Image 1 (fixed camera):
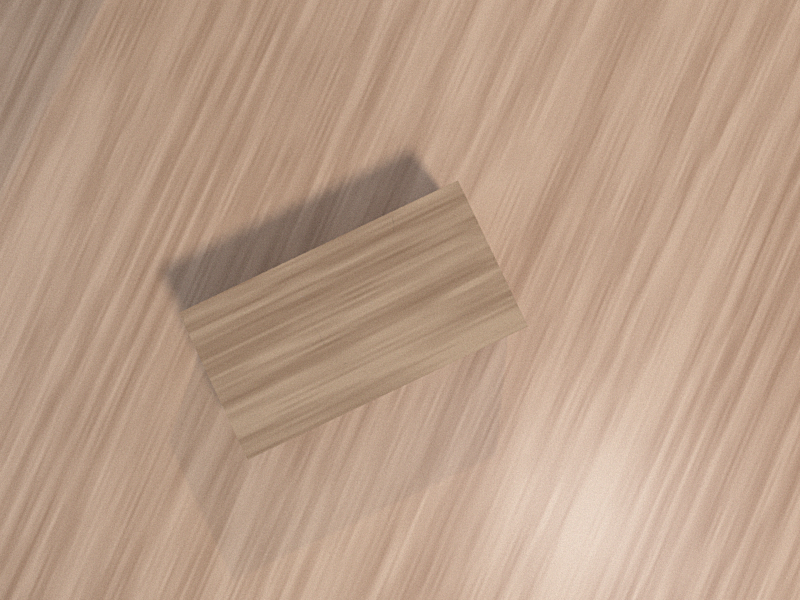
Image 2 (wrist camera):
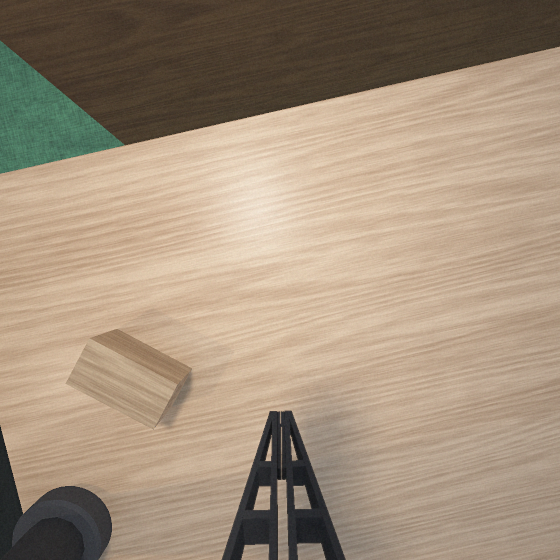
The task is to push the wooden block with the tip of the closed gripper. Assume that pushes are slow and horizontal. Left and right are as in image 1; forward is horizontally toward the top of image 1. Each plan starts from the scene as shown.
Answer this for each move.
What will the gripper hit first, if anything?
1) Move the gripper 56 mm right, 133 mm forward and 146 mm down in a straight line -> The wooden block
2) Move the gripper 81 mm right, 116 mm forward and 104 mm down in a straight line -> Nothing
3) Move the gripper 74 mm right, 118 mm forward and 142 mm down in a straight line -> The wooden block
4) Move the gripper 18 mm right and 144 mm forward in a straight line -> Nothing
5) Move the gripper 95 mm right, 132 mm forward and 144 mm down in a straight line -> The wooden block
